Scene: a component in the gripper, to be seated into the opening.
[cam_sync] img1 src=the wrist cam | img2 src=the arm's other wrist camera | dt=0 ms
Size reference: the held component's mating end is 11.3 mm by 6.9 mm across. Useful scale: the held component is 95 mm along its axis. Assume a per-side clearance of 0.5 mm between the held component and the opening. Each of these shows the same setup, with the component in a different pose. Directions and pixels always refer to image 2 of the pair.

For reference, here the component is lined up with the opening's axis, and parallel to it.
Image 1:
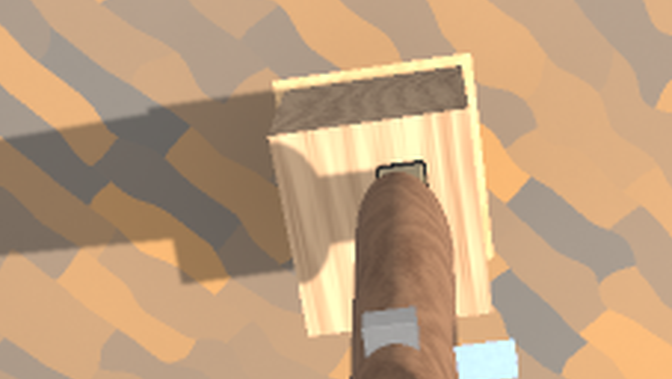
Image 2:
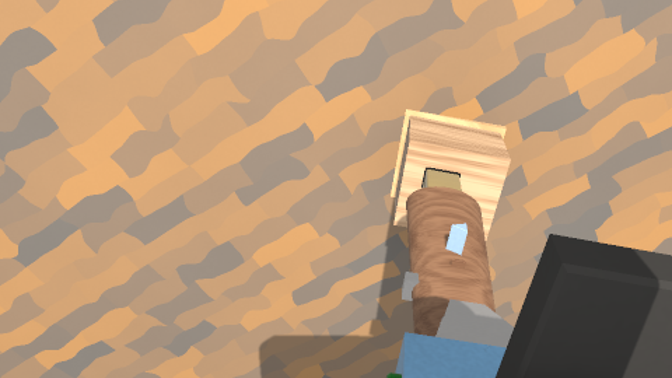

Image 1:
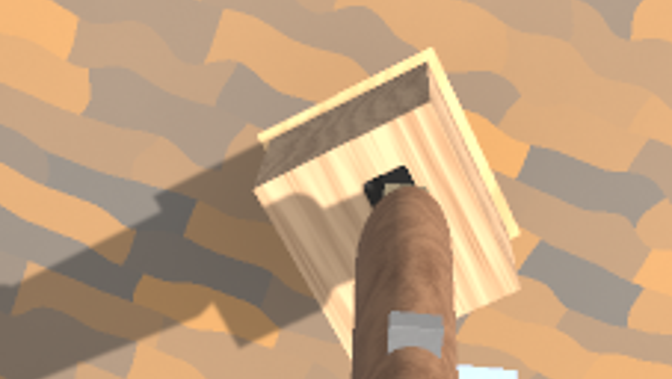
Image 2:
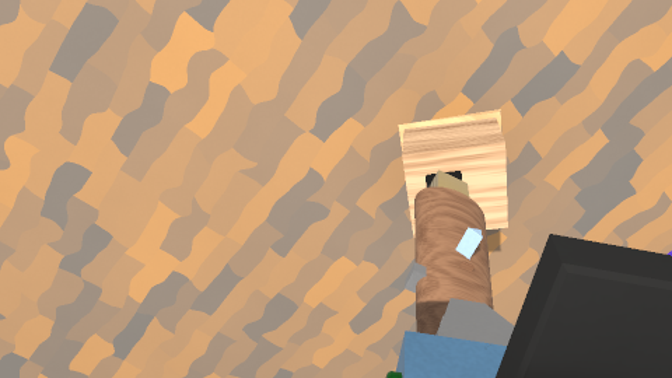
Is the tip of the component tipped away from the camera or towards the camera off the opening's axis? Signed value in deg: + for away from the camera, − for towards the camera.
+1
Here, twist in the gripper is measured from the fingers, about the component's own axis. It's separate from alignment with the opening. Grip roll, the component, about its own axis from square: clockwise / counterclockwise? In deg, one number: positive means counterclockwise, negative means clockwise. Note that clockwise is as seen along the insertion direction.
-14
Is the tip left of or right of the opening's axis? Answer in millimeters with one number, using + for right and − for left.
+1.5
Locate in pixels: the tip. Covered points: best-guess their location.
(448, 184)
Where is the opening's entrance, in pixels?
(444, 183)
